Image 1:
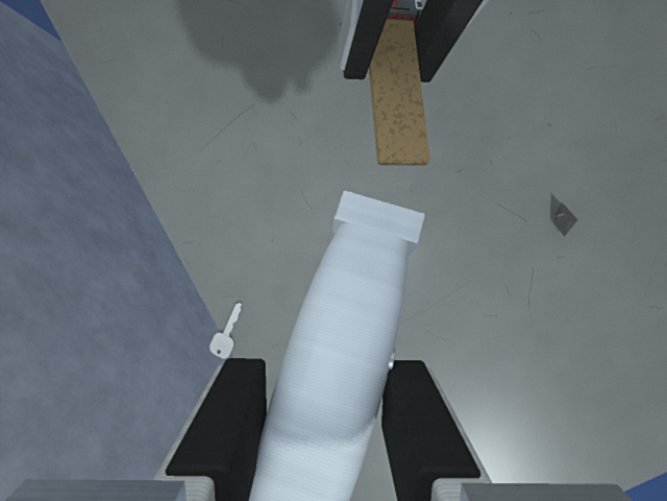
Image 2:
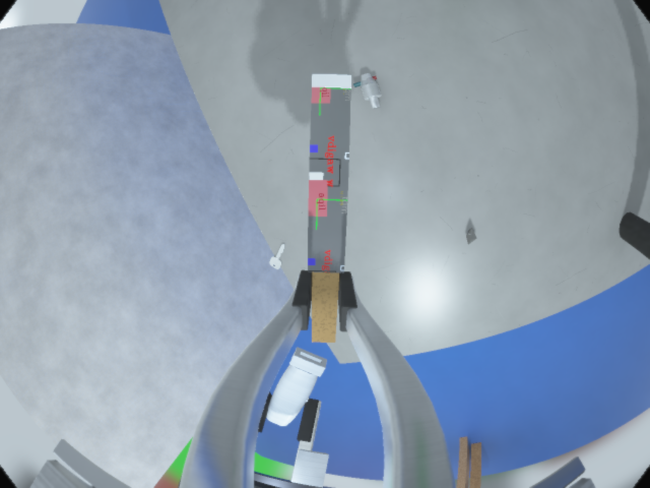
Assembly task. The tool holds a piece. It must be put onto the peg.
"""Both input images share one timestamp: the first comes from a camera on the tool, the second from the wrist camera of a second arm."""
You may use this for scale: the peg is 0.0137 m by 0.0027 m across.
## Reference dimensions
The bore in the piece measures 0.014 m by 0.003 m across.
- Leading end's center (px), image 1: [381, 209]
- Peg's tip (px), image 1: [404, 164]
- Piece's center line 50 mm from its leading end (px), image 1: [321, 413]
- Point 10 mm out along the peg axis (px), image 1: [407, 200]
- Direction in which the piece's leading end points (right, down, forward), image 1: [0.30, -0.91, 0.30]
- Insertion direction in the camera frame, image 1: [-0.06, -0.98, 0.21]
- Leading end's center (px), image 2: [311, 357]
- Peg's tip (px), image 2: [323, 341]
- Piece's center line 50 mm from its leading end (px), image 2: [285, 403]
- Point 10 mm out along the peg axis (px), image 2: [323, 354]
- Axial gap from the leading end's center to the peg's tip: 12.6 mm
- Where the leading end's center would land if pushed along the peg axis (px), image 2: [311, 341]
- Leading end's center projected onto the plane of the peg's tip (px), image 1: [377, 163]
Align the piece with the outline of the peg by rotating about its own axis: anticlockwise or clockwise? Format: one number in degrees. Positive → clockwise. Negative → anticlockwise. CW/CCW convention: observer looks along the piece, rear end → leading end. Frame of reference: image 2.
7
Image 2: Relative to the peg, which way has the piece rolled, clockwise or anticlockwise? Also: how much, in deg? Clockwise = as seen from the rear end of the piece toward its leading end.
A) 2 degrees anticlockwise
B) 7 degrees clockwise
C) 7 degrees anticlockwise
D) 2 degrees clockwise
C
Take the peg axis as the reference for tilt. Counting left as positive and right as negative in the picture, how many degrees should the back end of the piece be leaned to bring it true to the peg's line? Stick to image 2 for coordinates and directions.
-21°
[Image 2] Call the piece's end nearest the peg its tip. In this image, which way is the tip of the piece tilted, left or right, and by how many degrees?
Right, 21 degrees
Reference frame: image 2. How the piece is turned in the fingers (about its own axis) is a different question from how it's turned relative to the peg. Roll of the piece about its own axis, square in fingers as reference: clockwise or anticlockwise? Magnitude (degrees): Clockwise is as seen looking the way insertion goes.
Clockwise, 1 degree
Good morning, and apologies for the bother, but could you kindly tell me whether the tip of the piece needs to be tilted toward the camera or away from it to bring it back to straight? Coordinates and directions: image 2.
Toward
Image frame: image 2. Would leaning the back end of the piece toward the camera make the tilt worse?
Yes
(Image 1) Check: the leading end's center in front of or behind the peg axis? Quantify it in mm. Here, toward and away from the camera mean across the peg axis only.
In front, 2.6 mm
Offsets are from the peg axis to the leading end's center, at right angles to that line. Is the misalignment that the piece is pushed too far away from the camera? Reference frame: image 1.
No
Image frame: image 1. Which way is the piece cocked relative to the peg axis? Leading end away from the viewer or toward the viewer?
Away
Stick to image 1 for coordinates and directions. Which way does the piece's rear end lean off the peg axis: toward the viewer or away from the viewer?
Toward
